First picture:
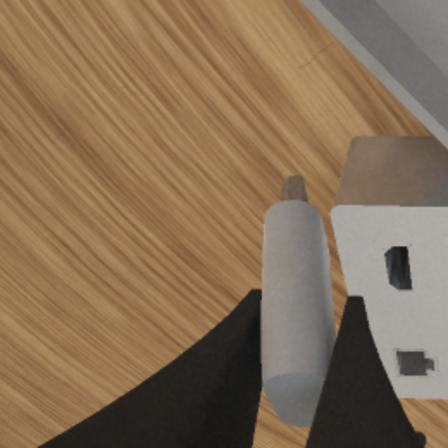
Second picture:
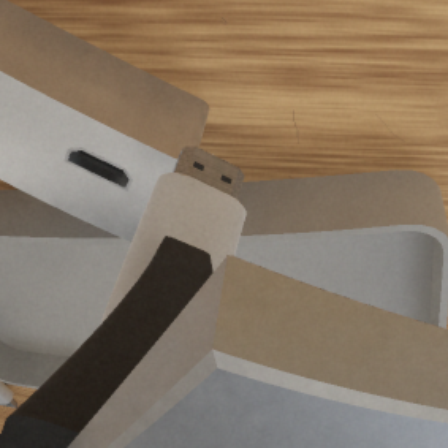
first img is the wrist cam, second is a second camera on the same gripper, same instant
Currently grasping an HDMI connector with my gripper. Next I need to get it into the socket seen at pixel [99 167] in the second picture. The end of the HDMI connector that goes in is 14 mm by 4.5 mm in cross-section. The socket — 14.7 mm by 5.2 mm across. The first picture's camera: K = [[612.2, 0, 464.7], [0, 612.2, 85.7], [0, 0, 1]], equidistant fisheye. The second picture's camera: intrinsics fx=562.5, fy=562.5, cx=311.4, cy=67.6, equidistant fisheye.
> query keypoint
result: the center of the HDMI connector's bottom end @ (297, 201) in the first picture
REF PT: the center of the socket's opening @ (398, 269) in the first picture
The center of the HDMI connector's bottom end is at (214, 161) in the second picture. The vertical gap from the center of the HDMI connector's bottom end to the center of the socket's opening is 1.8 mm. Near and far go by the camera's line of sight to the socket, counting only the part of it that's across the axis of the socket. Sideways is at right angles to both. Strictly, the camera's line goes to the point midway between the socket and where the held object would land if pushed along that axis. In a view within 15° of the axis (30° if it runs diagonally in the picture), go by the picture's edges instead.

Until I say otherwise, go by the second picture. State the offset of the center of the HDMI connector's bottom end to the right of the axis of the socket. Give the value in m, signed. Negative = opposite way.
0.023

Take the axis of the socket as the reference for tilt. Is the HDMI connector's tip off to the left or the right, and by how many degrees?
The right, 3°

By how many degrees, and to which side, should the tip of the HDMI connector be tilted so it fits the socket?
3° to the left

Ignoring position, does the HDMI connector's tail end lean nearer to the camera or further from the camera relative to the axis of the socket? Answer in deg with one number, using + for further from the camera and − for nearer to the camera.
13

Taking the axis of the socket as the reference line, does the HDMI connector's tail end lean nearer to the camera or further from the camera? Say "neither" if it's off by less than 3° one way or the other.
Further

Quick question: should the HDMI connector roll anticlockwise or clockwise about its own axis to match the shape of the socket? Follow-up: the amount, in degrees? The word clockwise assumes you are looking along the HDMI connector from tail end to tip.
0°

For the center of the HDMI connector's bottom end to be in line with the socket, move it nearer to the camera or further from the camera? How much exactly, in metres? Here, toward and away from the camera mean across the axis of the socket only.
Further, 0.016 m

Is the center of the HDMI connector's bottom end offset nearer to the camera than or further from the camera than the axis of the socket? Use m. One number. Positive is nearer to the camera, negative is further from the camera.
0.016
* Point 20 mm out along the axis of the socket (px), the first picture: (388, 344)
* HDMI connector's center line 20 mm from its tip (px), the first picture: (298, 279)
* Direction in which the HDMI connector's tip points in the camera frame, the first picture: [-0.21, -0.54, 0.82]
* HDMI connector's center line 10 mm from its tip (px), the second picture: (200, 200)
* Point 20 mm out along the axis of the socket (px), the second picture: (70, 232)
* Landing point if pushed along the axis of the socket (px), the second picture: (215, 155)
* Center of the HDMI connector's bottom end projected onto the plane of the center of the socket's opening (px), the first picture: (299, 195)

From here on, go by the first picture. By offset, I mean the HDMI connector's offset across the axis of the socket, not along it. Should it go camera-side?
No.
